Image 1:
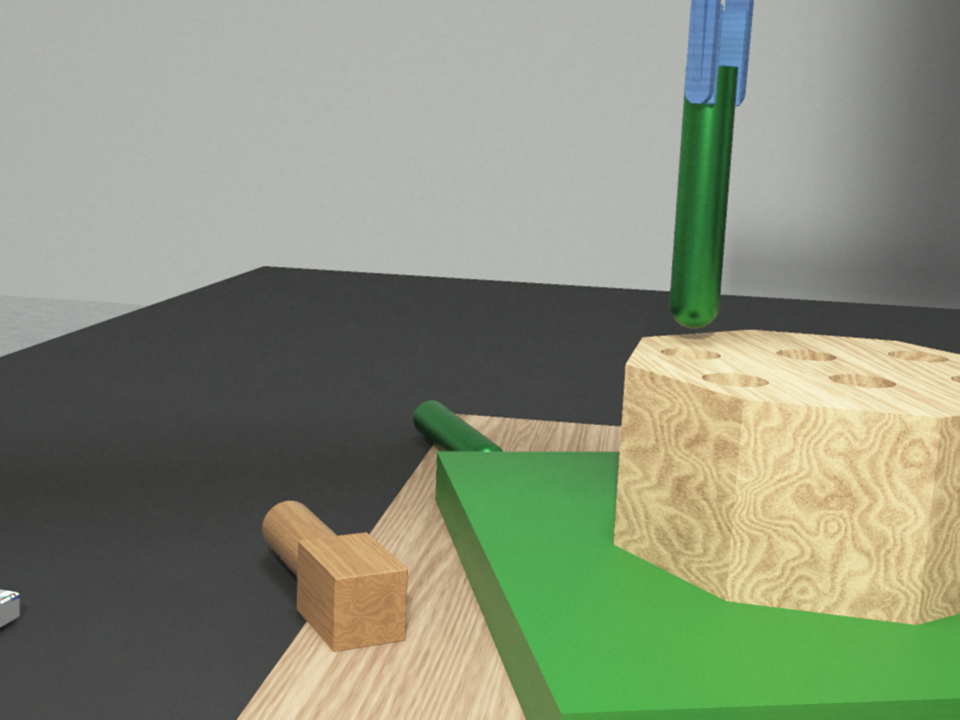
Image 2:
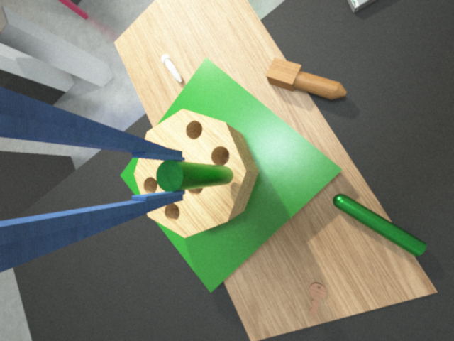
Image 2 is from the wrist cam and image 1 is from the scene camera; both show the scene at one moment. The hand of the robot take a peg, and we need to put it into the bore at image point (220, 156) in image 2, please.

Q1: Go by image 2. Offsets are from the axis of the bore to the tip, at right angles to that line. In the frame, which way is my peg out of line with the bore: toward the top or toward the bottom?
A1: bottom

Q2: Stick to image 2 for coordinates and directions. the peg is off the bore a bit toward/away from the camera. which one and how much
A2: toward, 12.8 mm
